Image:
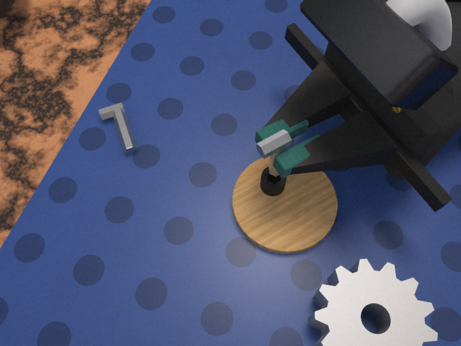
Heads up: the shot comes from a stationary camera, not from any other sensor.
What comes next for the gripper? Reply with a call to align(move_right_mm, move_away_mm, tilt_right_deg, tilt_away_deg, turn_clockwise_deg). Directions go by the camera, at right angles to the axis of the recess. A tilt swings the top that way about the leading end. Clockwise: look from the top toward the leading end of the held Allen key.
align(-0.1, 0.0, 1, 0, 0)
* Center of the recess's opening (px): [273, 177]
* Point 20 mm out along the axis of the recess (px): [277, 160]
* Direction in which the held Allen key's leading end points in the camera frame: [0.02, 0.44, 0.90]
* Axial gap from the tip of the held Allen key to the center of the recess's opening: 8.3 mm
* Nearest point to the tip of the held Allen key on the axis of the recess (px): [275, 170]
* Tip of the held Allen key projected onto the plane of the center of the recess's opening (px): [274, 177]
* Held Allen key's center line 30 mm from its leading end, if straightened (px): [280, 142]
